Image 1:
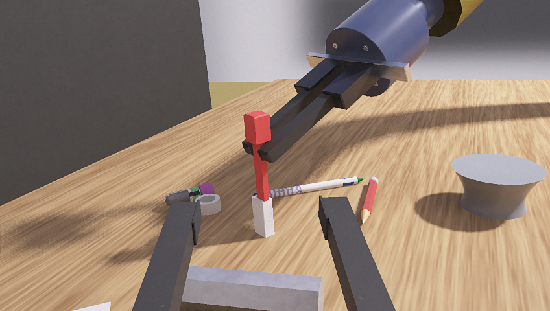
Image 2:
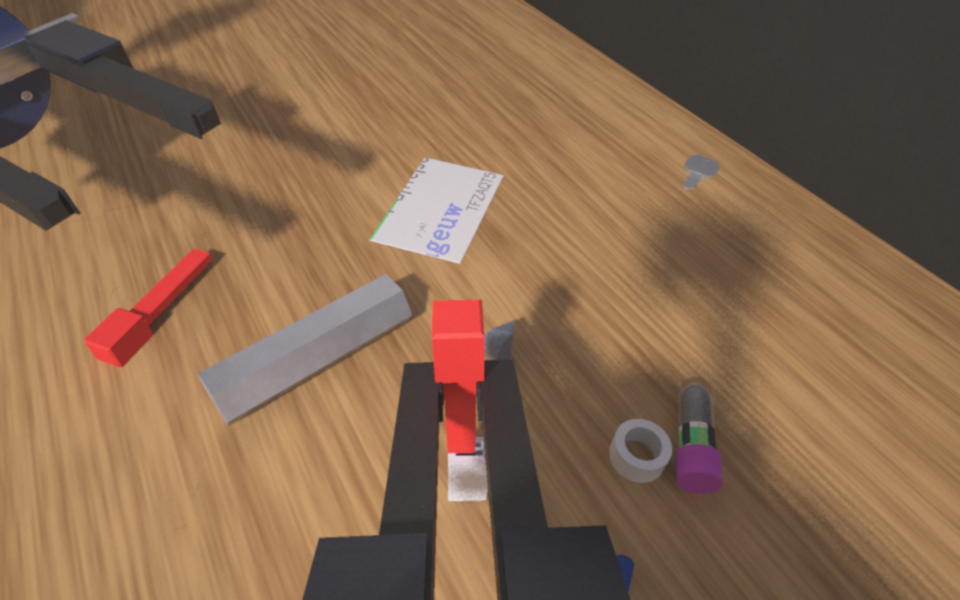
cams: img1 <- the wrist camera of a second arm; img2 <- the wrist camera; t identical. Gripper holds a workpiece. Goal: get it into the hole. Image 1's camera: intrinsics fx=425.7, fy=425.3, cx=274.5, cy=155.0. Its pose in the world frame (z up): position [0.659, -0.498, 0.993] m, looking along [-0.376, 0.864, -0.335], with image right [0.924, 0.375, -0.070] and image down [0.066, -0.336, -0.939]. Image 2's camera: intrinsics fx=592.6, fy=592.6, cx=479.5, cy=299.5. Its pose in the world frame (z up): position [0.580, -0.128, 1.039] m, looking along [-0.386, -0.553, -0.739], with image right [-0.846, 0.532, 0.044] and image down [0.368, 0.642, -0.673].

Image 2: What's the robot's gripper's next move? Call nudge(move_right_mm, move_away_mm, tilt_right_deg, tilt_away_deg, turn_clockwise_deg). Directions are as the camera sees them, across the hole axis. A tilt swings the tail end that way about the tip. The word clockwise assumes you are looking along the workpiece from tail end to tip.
nudge(3.0, -0.4, 2, -1, 0)

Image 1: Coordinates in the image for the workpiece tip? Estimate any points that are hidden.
(263, 198)

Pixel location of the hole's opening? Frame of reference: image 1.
(261, 197)

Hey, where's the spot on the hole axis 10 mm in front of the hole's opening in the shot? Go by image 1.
(260, 186)

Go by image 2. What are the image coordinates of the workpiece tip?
(461, 447)

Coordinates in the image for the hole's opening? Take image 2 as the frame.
(469, 449)

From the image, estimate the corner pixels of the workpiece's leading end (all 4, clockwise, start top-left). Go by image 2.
(447, 442), (475, 441), (475, 452), (447, 454)

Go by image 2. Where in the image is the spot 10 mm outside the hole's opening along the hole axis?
(470, 435)

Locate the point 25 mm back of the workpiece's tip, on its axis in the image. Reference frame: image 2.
(460, 409)

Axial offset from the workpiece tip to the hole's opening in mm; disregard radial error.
0.4 mm

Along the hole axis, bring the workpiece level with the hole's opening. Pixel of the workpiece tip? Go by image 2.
(461, 447)

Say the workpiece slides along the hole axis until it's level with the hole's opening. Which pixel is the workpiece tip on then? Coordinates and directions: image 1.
(263, 199)

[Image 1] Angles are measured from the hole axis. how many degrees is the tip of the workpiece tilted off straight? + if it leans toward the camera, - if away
-2°
